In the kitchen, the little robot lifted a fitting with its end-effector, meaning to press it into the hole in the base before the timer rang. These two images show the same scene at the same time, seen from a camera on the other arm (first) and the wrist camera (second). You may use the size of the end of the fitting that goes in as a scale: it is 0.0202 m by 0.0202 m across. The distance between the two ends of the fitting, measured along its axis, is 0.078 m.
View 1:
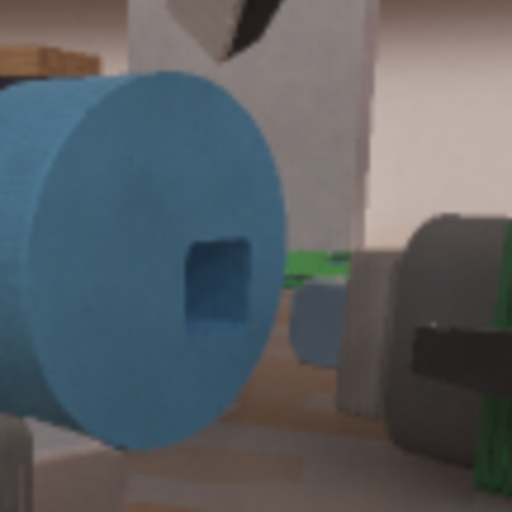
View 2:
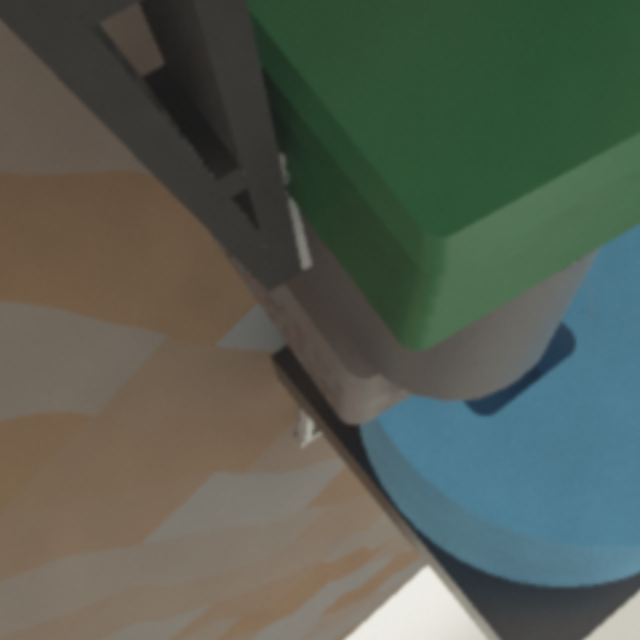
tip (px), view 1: (308, 316)
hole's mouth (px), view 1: (218, 289)
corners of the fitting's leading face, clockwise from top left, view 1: (292, 290), (329, 290), (324, 341), (287, 343)
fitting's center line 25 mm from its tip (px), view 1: (392, 329)
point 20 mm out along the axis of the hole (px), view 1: (287, 297)
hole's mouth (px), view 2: (490, 334)
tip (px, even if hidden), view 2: (366, 349)
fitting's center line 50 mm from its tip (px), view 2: (400, 157)
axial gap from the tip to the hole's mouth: 11 mm
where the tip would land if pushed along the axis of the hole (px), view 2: (367, 373)
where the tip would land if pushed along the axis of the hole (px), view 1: (273, 311)
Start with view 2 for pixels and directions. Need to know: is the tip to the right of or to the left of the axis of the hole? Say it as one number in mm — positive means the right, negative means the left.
-20
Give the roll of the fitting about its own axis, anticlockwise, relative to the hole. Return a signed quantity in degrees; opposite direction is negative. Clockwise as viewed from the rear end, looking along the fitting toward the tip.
-4
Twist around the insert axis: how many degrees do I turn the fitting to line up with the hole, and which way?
4°, counterclockwise
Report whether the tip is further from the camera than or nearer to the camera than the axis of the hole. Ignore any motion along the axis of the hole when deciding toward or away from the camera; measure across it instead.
nearer
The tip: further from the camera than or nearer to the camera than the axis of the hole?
nearer
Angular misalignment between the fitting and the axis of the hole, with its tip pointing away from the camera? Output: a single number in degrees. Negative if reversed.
-5
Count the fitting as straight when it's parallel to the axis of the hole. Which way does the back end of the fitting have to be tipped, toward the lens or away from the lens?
Toward the lens
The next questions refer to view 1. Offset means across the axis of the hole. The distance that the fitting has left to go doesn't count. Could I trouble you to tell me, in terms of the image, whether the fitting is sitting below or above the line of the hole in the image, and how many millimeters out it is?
Below, 4 mm
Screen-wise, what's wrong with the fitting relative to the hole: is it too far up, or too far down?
It's too far down on the screen.
